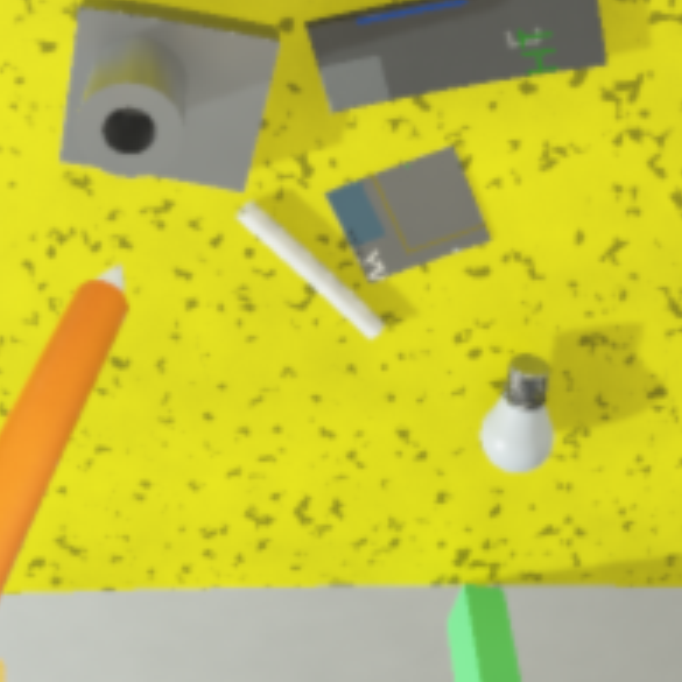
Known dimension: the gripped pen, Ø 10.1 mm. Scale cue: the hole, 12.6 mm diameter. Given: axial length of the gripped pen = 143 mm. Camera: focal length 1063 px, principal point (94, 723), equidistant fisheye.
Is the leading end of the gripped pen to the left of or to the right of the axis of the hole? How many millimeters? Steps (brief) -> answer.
Leading end at (119, 266), hole at (129, 131)
Gap along the axis ≈ 66.4 mm
Pushed straight in, it lands at (141, 131)
Its miss has a component of 11.8 px right
Scale that way ≈ 4.29 px/mm
Offset = 11.8 / 4.29 = 2.8 mm
Answer: Right, 2.8 mm
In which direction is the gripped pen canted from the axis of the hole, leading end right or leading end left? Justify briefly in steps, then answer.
Leading end at (119, 266)
50 mm back along its center line: (38, 427)
If it were straight, that would be at (93, 433)
The difference has a component of 55.4 px left
At about 6.67 px/mm, that's 55.4 / 6.67 = 8.3 mm
Its rear end leans asin(8.3 / 50) = 10° that way, so its leading end points right
Answer: Right
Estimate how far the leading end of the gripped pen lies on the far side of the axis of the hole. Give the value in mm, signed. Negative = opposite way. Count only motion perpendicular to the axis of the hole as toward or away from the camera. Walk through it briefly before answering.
Leading end at (119, 266), hole at (129, 131)
Gap along the axis ≈ 66.4 mm
Pushed straight in, it lands at (141, 131)
Its miss has a component of 2.1 px to the near side
Scale that way ≈ 3.75 px/mm
Offset = 2.1 / 3.75 = 0.6 mm
Answer: -0.6
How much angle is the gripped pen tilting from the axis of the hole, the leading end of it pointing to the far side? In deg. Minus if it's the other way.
-1
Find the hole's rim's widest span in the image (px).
54 px
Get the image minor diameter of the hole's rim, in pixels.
47 px
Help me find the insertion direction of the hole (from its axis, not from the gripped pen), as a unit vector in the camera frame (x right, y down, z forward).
[0.09, -0.81, 0.57]
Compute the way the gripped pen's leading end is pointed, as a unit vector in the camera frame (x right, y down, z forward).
[0.26, -0.79, 0.55]
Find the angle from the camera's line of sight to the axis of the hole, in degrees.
23 degrees
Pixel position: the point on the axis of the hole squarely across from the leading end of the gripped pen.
(104, 266)
